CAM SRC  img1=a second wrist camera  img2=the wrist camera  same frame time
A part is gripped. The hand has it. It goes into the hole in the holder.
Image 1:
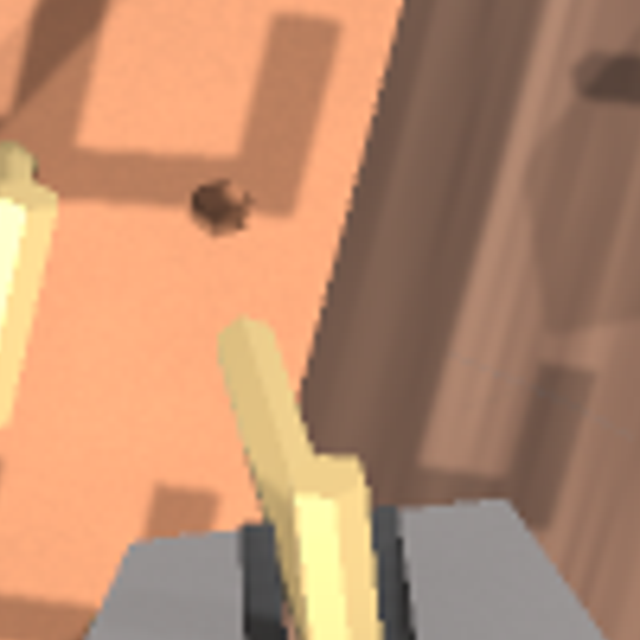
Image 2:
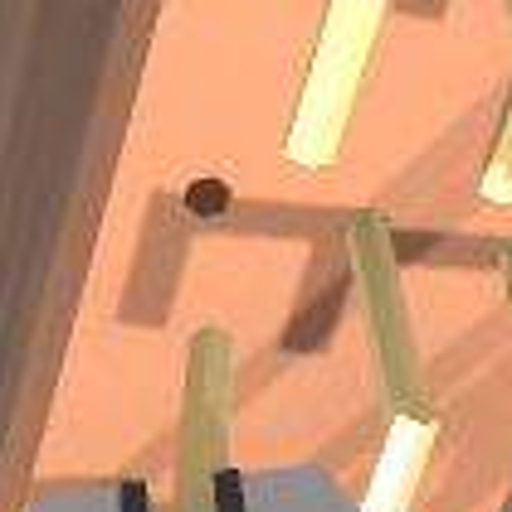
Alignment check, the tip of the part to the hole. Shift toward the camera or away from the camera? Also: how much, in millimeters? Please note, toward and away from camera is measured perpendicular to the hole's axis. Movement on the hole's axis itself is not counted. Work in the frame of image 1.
0.9 mm away
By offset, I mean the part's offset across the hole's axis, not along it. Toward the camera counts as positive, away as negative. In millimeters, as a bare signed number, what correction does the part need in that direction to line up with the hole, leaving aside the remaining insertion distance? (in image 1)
-0.9
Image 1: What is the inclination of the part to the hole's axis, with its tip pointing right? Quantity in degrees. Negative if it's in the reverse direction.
-6
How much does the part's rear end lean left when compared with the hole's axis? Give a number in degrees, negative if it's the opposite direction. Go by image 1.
-6
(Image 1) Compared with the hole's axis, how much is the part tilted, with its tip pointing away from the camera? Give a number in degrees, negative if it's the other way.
-2
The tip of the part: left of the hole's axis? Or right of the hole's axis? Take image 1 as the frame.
Right
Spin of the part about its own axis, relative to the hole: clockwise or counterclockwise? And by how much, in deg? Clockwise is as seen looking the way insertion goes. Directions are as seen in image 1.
Can't tell exactly from this view: probably between 7° counterclockwise and 36° counterclockwise. I'd look again from closer, or from another side.
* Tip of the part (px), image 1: [244, 342]
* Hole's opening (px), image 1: [220, 209]
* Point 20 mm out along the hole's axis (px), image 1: [230, 325]
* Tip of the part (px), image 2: [211, 343]
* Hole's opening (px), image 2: [208, 196]
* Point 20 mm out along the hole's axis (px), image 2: [218, 306]
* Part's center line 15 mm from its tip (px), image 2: [203, 440]
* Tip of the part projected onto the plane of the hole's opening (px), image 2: [199, 205]
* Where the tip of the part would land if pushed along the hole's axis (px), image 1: [230, 197]
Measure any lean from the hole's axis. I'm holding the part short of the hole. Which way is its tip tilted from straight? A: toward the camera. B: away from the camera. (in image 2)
B
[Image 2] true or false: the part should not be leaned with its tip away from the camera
true
